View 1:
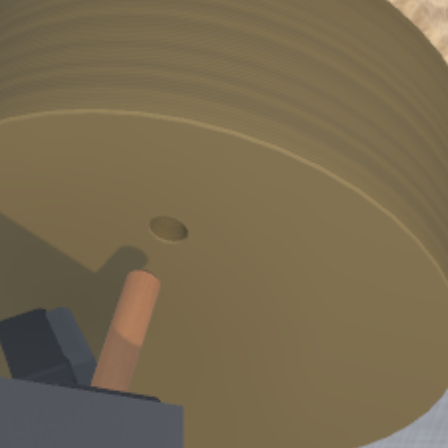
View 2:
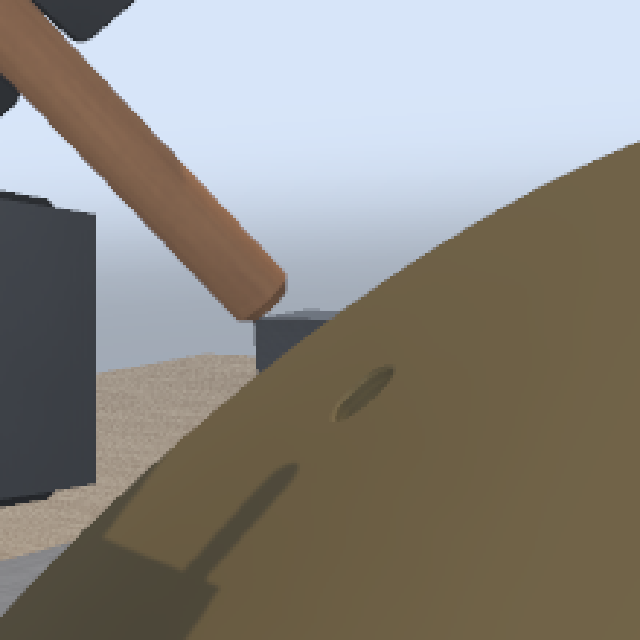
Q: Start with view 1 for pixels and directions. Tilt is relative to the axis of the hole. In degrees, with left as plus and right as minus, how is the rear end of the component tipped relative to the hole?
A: +2.6°
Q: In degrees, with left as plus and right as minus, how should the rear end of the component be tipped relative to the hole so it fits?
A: -2.6°
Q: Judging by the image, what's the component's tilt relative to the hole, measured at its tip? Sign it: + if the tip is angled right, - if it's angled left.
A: 2.6°
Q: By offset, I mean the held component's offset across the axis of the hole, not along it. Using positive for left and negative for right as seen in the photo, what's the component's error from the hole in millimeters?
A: +1.6 mm
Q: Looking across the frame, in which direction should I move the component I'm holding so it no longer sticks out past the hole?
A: To the right.
